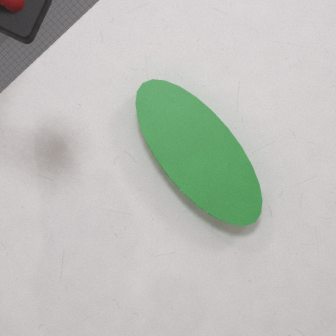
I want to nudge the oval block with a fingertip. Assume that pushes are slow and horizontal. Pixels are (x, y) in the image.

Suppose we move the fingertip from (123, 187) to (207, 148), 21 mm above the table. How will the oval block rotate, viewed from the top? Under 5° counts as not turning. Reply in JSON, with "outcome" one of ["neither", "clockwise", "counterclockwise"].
{"outcome": "neither"}
